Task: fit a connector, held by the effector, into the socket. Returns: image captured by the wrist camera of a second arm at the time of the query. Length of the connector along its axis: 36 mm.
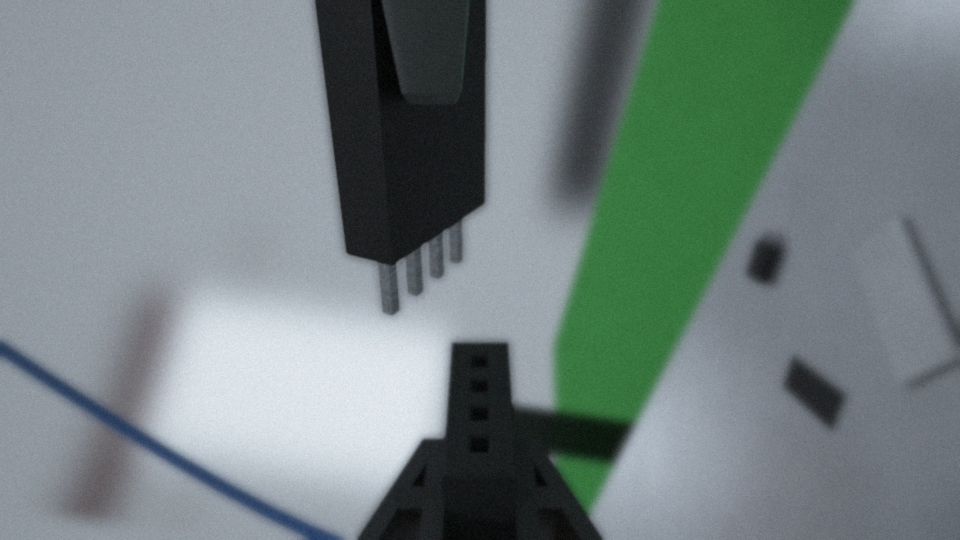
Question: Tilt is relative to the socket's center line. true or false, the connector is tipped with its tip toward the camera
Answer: true
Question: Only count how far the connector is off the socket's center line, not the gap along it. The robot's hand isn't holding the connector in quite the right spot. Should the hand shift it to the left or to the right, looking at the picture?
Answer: It should shift it to the right.
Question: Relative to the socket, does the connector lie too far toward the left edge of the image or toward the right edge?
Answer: It lies too far toward the left edge.
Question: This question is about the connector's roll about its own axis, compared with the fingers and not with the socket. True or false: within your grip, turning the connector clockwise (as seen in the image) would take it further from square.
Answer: True
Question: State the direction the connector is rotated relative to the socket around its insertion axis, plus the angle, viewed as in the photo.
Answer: clockwise, 27°
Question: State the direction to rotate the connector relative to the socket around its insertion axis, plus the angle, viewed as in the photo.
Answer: counterclockwise, 27°
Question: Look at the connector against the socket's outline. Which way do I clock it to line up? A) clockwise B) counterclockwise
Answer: B
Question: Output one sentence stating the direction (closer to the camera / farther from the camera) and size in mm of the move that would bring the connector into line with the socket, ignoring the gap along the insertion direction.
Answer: Move it 3.8 mm closer to the camera.
